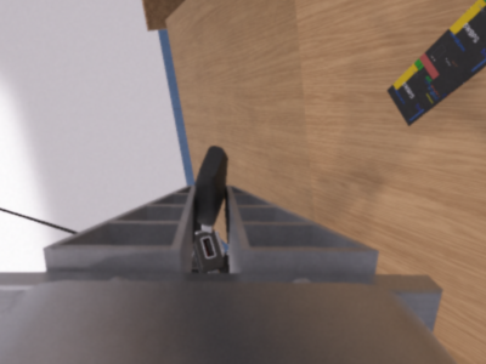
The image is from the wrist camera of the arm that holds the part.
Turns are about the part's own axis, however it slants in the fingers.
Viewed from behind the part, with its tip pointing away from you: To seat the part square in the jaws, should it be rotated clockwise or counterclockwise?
counterclockwise
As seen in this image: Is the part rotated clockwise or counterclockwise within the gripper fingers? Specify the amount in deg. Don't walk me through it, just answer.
18.8 degrees clockwise
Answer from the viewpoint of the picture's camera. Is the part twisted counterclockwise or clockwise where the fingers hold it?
clockwise
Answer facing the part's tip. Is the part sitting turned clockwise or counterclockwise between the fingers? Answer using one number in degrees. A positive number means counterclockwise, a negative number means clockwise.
18.8
